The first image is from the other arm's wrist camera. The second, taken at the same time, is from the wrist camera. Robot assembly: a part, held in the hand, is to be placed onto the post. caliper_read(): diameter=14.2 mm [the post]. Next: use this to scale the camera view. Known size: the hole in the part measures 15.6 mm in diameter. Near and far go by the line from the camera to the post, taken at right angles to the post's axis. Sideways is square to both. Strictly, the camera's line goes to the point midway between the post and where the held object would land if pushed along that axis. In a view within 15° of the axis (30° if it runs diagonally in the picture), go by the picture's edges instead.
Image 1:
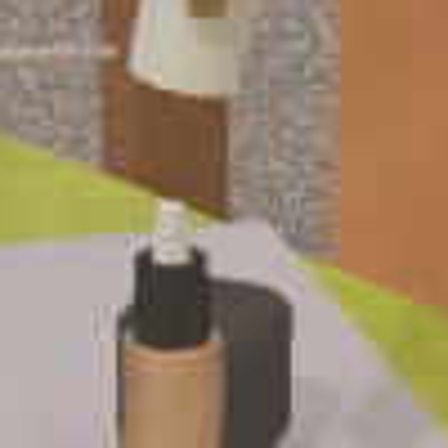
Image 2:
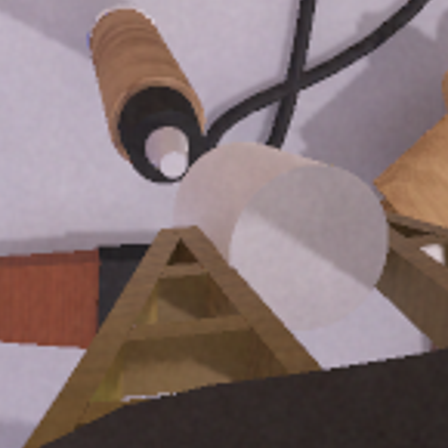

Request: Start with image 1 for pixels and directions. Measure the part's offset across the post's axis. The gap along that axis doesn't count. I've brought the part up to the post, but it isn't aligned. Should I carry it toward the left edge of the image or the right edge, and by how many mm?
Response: The left edge, 2 mm

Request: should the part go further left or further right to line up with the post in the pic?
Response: further left

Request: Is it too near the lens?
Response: Yes

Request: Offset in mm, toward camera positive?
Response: 6 mm

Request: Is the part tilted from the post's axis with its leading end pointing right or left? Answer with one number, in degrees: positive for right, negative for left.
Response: -11

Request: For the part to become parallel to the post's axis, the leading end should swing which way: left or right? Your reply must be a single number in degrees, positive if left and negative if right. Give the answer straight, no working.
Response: -11

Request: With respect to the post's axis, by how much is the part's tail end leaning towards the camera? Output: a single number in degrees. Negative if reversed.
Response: 3
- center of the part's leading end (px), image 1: x=183, y=76
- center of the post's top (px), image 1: x=171, y=204
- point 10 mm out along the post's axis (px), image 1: x=171, y=149
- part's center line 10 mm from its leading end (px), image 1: x=195, y=19
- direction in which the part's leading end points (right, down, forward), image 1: [-0.21, 0.93, 0.30]
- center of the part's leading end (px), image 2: x=239, y=209
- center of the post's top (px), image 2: x=173, y=164
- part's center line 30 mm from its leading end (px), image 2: x=310, y=248
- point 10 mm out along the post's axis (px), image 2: x=181, y=185
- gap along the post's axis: 25 mm
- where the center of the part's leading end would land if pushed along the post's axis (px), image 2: x=212, y=156
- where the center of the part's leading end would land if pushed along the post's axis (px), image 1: x=183, y=216
